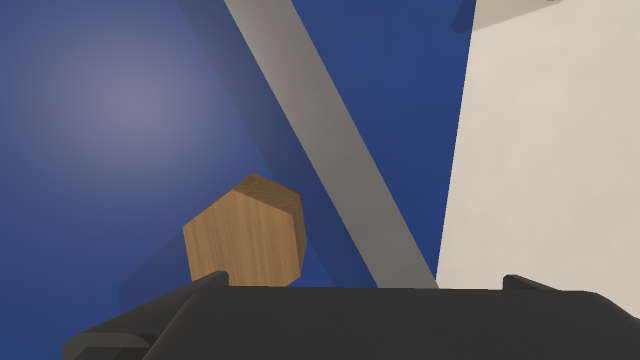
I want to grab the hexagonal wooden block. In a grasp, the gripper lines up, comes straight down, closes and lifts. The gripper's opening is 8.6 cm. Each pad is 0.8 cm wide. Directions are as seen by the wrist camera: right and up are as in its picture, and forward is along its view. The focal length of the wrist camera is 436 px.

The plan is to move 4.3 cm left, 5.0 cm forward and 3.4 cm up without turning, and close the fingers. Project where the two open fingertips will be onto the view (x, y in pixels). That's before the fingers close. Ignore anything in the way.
(153, 175) and (352, 176)

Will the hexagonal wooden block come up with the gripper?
No.

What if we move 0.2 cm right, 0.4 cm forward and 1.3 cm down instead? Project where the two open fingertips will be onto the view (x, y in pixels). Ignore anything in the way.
(237, 317) and (503, 321)

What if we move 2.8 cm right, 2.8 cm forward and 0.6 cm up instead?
(317, 248) and (545, 250)

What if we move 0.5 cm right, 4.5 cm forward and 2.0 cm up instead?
(263, 207) and (469, 209)

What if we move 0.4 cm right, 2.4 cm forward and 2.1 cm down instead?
(253, 321) and (486, 325)

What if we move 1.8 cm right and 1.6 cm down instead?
(284, 331) and (559, 335)

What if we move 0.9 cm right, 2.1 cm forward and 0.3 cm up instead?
(265, 258) and (502, 261)
